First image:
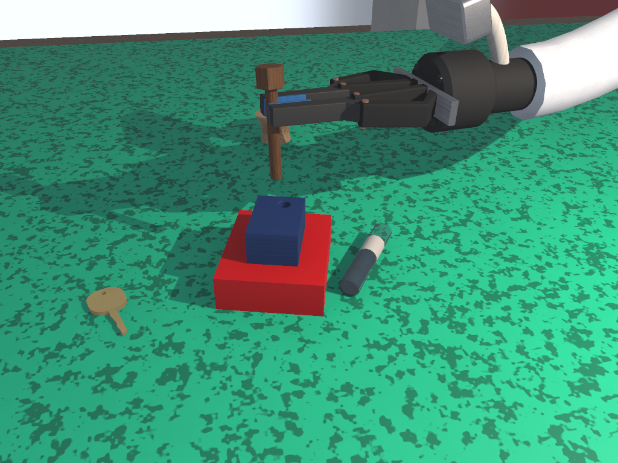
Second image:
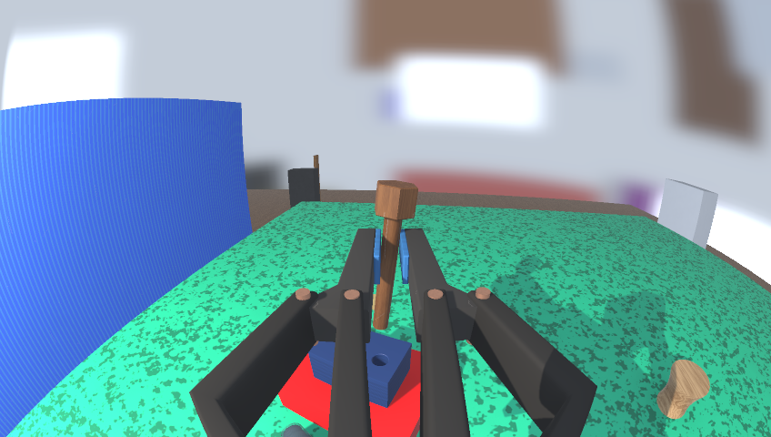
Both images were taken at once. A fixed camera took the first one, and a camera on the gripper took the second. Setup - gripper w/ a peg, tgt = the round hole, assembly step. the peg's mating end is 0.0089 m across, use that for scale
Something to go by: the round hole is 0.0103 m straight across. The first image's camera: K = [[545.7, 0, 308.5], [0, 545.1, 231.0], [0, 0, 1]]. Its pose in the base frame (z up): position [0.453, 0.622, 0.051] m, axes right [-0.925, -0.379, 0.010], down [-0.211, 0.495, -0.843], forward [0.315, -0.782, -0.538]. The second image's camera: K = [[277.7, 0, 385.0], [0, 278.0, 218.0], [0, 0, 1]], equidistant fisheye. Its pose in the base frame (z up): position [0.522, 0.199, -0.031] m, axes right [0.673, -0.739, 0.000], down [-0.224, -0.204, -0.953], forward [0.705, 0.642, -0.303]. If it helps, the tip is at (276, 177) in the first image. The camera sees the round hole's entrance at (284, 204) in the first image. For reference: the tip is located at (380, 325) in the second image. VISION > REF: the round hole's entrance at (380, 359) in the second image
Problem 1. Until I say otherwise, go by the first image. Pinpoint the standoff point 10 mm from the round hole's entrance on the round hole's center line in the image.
(283, 193)
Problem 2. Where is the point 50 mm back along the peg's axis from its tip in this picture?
(272, 112)
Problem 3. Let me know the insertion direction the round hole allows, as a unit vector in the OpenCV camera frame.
[-0.01, 0.84, 0.54]
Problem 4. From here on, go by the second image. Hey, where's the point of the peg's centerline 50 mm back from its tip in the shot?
(389, 248)
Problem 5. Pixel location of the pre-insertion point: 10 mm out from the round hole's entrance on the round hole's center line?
(380, 348)
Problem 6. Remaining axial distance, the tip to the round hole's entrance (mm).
24.2 mm
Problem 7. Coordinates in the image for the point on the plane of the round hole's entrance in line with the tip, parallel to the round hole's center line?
(380, 353)
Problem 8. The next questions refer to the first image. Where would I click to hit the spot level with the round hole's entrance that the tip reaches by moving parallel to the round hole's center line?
(277, 205)
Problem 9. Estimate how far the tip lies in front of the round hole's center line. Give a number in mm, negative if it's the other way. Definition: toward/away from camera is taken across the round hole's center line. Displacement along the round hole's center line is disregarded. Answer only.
1.4
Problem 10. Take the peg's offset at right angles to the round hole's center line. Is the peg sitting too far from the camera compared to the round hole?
No
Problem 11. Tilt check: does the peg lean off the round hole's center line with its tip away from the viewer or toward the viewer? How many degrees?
toward, 6°
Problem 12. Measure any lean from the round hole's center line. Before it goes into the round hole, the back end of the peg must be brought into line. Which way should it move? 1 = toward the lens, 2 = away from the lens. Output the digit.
1
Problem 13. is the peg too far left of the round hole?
yes
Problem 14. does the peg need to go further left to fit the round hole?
no
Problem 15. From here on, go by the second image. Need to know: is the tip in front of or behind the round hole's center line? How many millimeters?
behind, 5.7 mm
